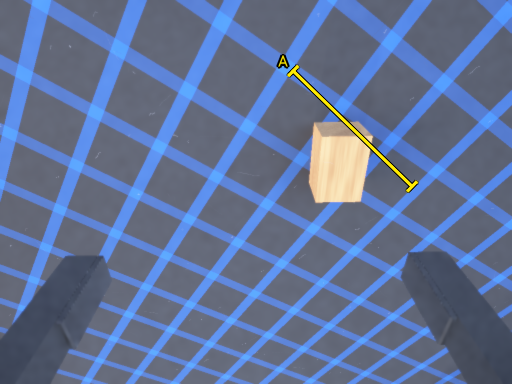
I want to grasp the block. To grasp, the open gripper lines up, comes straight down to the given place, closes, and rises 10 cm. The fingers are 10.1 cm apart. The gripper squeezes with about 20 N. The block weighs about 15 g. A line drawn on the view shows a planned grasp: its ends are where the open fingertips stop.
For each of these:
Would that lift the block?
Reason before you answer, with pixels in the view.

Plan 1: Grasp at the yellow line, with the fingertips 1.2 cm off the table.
Open fingertips: [293, 70] and [412, 186]
Way in: clear.
The fingers overlap it by 1.2 cm from their tips.
They meet a corner or a slope.
That's too steep for friction to hold.
Answer: No
